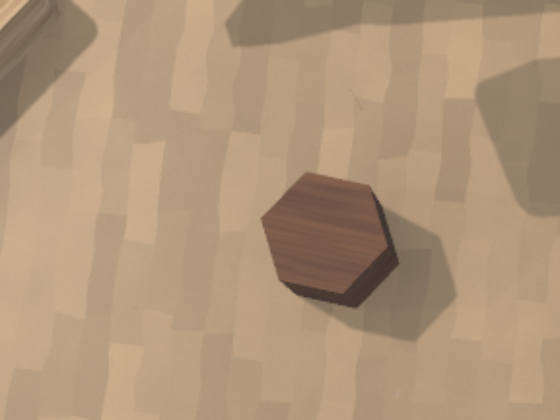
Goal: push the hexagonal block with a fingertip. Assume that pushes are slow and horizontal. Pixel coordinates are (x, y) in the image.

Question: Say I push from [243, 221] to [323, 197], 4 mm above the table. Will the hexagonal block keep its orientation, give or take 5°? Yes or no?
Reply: No
